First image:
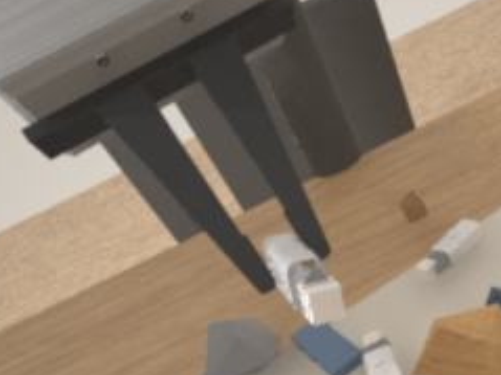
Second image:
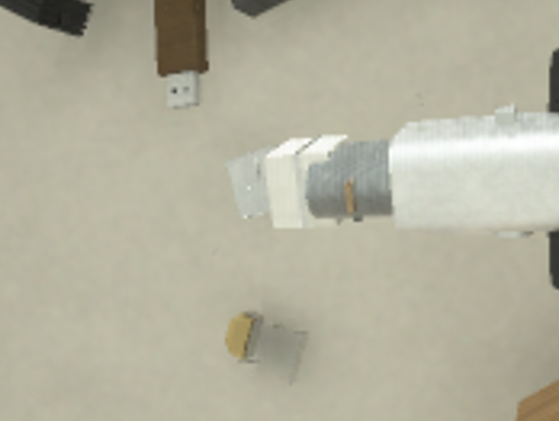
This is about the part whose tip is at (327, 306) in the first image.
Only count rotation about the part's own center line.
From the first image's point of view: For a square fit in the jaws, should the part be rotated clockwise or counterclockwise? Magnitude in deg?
counterclockwise, 18°
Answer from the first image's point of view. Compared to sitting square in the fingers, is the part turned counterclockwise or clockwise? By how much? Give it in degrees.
clockwise, 18°
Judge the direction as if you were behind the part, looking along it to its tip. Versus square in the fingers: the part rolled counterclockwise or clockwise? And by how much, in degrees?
counterclockwise, 18°
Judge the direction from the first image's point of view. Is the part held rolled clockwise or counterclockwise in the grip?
clockwise
